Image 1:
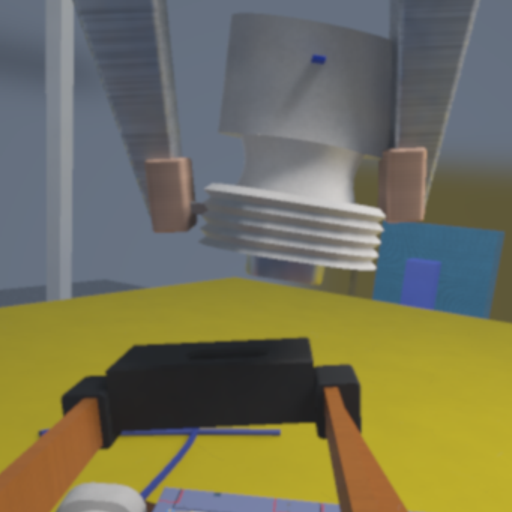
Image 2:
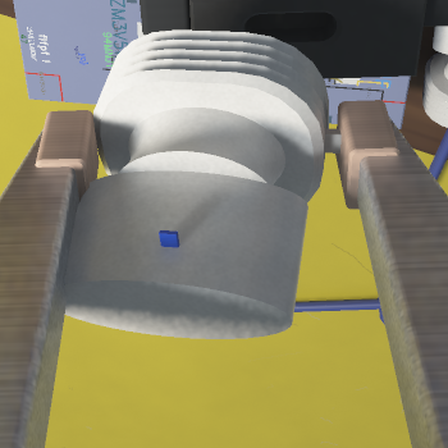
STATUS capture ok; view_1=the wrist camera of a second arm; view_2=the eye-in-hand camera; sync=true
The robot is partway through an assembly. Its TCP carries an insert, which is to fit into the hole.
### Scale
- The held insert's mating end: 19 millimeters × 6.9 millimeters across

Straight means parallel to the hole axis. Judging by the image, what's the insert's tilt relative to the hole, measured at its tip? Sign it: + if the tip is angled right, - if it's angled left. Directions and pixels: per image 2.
11°

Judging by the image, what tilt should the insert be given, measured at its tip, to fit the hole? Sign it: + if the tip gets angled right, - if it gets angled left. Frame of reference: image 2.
-11°

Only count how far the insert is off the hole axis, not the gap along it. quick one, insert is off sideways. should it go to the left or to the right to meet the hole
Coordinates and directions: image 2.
to the right

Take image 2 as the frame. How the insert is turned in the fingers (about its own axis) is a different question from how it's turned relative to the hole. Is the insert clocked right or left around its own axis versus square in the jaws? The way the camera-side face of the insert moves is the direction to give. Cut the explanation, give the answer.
left

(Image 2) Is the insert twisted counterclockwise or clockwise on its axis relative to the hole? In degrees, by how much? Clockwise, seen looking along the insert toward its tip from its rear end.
counterclockwise, 3 degrees

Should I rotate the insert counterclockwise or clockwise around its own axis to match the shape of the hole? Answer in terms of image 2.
clockwise
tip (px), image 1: [283, 278]
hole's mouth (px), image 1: [228, 353]
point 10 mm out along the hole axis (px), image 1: [225, 314]
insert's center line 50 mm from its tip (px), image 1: [316, 57]
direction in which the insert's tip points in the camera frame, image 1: [-0.15, 0.97, 0.21]
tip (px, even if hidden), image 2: [223, 88]
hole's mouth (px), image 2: [290, 30]
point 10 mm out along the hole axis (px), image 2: [294, 58]
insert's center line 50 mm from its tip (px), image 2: [171, 284]
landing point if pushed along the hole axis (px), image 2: [221, 35]
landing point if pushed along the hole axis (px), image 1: [286, 350]

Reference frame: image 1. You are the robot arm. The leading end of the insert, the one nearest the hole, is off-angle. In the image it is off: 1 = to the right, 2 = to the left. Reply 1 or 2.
2

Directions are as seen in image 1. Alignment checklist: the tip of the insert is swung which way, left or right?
left
